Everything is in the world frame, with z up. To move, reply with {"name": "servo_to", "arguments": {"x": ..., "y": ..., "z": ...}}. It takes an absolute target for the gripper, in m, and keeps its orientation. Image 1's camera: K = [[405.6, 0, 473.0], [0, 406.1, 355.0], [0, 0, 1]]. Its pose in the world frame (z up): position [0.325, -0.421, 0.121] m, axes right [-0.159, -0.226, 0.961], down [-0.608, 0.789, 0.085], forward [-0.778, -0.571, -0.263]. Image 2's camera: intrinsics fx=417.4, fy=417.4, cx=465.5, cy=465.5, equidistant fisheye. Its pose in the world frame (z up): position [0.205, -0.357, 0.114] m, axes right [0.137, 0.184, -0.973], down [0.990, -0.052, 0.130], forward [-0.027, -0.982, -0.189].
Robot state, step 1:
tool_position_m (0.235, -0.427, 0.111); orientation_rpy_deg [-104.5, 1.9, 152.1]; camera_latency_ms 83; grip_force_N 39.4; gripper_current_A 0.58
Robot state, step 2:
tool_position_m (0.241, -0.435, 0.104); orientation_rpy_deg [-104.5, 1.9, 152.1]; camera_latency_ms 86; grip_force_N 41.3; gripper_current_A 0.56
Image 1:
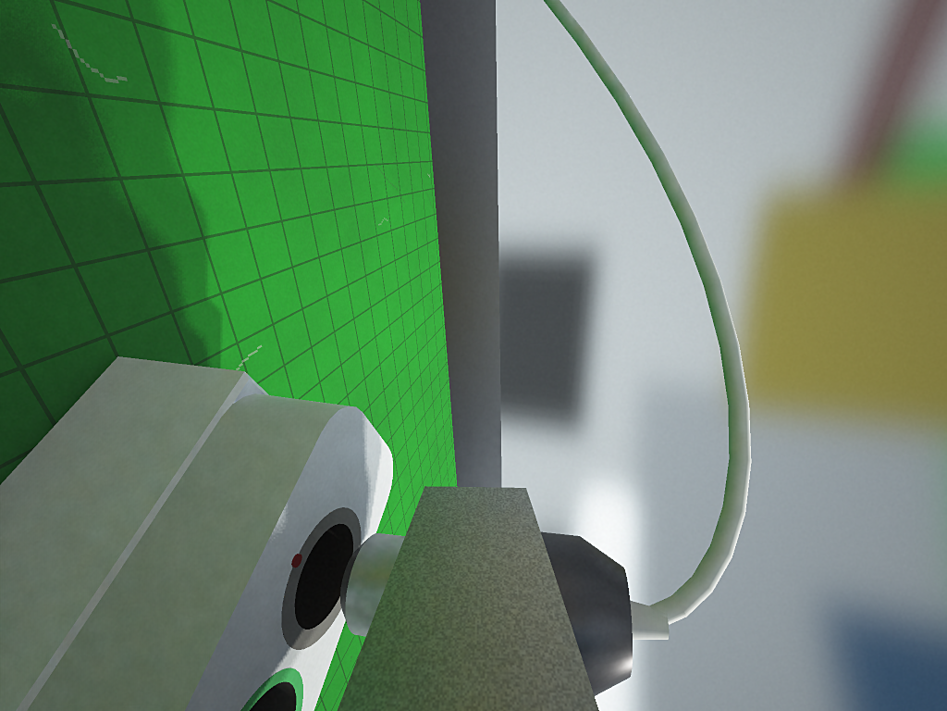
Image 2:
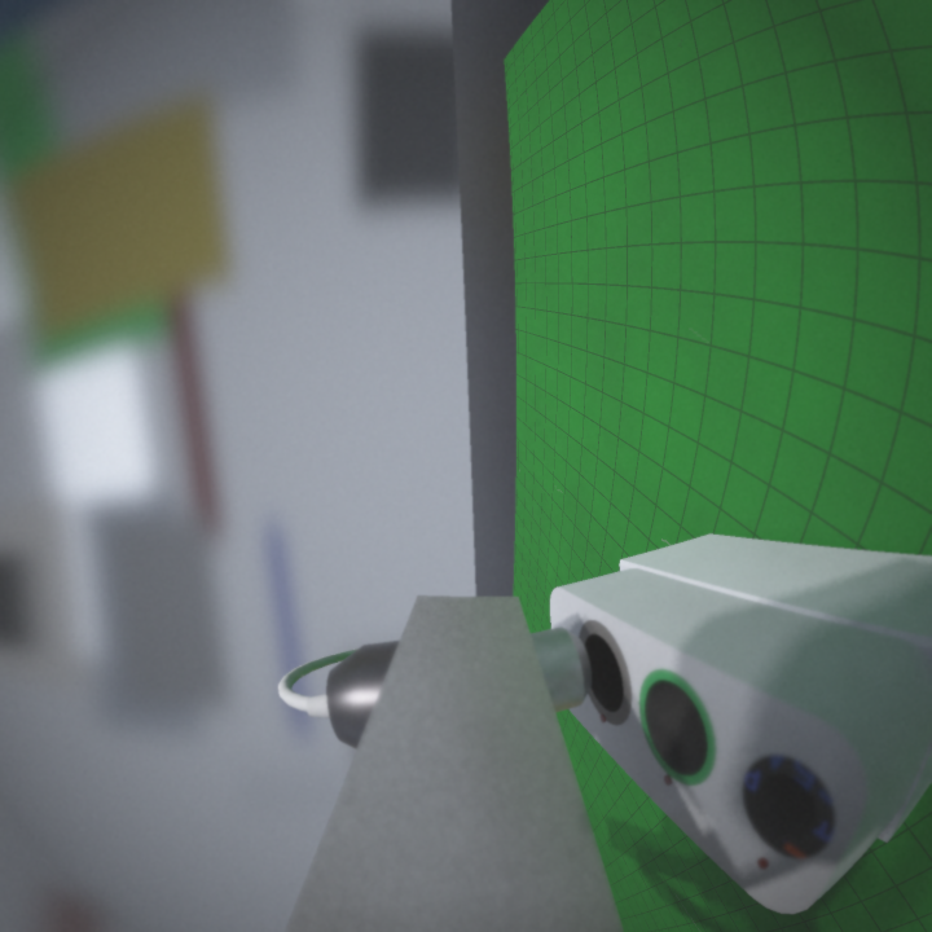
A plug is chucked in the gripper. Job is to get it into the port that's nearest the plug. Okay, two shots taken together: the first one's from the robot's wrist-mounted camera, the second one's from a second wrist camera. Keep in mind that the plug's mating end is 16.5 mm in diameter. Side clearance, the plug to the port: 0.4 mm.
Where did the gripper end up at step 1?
(0.235, -0.427, 0.111)
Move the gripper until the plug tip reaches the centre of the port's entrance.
{"name": "servo_to", "arguments": {"x": 0.245, "y": -0.434, "z": 0.100}}
